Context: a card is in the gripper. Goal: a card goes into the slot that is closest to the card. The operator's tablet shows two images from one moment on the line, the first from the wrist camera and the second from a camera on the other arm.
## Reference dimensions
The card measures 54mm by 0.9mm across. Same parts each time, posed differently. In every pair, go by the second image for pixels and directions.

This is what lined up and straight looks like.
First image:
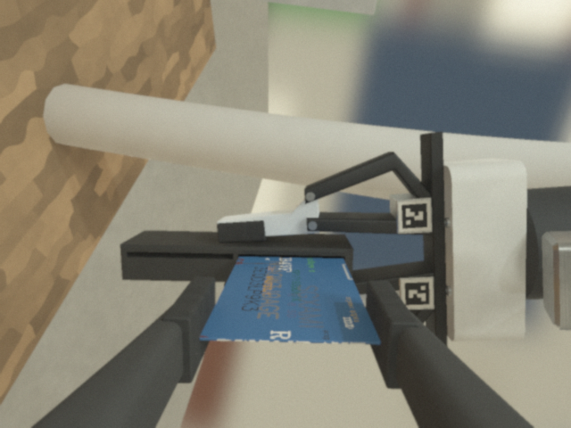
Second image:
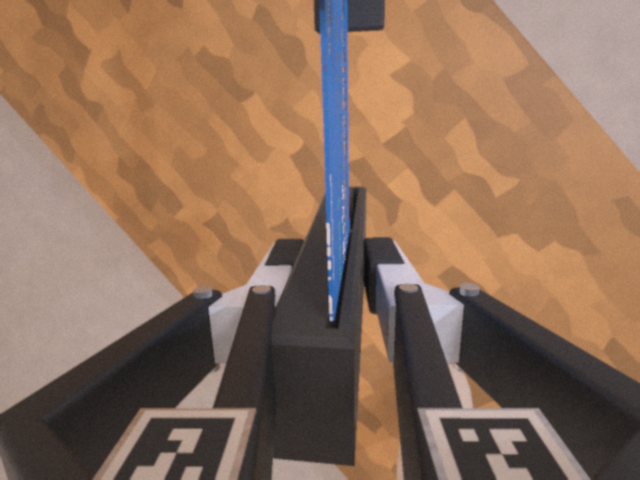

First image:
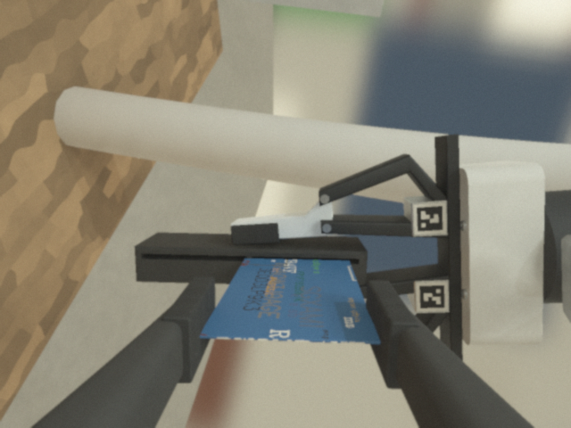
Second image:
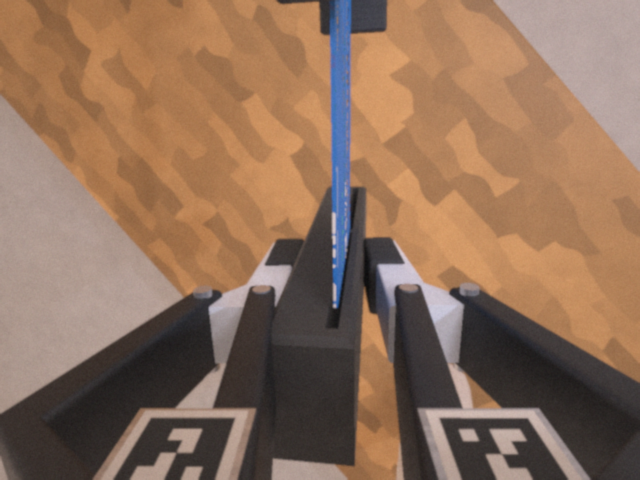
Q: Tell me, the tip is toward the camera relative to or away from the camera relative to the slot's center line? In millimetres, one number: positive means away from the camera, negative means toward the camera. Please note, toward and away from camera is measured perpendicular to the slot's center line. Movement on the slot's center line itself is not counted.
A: 4.4
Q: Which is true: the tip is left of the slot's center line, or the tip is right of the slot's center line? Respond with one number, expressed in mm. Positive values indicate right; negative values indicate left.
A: 0.5
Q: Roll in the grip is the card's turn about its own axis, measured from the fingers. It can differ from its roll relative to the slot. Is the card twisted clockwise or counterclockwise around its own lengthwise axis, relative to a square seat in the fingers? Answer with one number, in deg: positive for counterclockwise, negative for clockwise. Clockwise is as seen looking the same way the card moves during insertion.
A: 0.5
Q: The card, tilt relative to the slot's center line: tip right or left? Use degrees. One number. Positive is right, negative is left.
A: -0.7
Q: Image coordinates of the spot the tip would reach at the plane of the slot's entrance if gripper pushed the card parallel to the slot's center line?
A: (343, 261)
